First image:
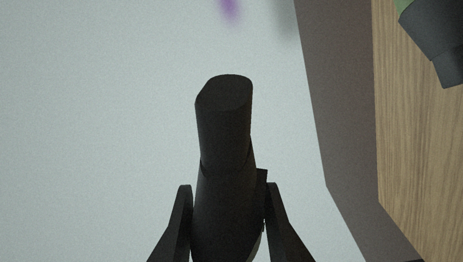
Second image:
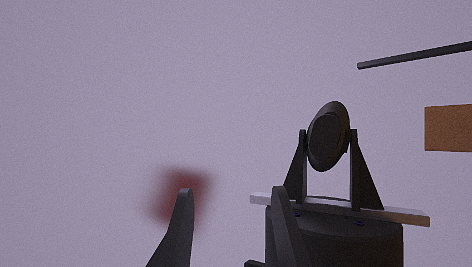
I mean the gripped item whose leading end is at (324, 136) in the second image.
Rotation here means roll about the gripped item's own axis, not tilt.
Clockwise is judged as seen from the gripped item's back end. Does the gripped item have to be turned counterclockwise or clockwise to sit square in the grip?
Clockwise

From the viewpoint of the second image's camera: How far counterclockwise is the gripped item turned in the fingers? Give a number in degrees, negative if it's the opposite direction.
-13

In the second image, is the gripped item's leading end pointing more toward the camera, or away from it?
Toward

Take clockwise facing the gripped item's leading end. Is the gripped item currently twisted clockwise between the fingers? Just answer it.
Yes
